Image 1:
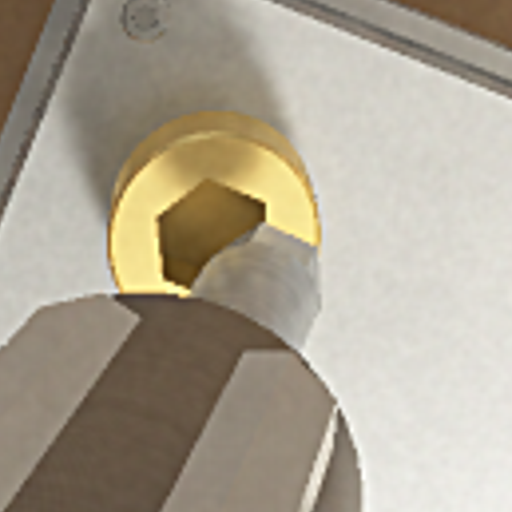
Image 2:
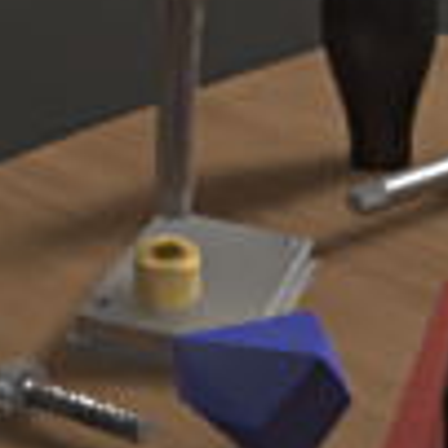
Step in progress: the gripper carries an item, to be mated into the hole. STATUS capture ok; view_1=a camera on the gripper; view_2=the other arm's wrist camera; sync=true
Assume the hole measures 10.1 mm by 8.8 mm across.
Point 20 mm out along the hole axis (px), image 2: (168, 181)
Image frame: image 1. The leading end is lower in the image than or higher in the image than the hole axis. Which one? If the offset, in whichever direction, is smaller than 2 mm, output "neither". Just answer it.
neither
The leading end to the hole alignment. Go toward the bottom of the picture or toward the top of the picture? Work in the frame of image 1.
Up
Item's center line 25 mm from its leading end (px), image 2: (175, 128)
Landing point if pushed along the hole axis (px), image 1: (264, 257)
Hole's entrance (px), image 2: (166, 251)
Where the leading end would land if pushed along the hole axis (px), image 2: (172, 243)
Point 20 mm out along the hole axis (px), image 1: (215, 290)
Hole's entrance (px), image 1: (213, 240)
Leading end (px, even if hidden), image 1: (267, 280)
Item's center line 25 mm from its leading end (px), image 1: (231, 346)
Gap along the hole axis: 9.3 mm
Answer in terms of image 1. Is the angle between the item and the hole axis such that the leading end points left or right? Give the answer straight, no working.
Right
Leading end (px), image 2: (173, 211)
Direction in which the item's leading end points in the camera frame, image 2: [-0.18, 0.71, 0.68]
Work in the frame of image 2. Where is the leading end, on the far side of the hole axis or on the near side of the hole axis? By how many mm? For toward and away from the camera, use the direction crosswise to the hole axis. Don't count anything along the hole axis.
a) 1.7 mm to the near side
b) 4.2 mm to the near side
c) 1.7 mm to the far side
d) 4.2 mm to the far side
d
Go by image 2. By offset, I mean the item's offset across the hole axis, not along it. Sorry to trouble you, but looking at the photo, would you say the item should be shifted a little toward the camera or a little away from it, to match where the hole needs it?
toward
